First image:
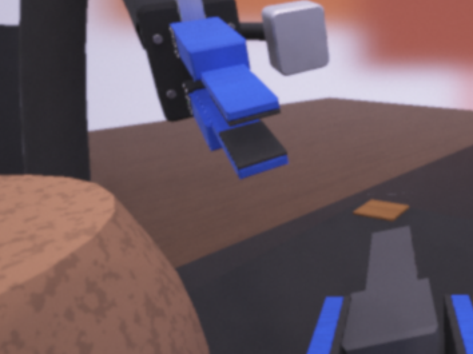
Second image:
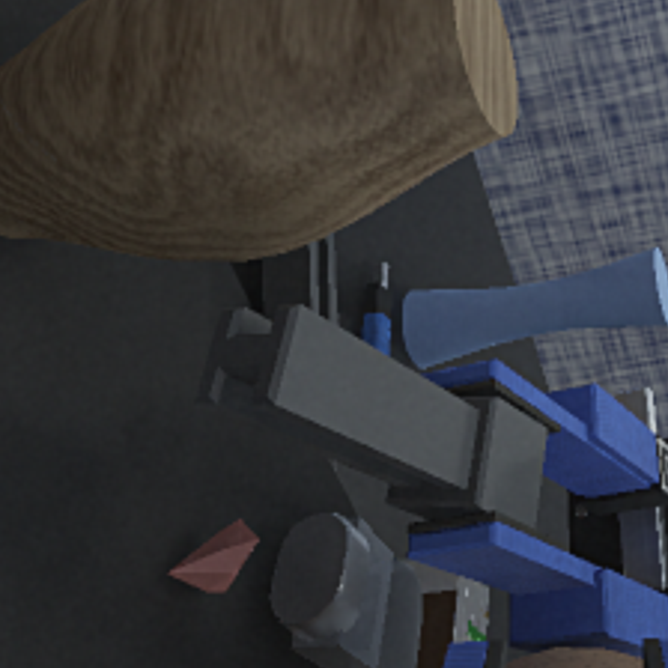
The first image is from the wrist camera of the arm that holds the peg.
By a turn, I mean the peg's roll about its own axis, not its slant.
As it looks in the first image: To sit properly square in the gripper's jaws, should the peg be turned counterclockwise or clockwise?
Clockwise
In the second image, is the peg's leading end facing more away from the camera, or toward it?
Toward
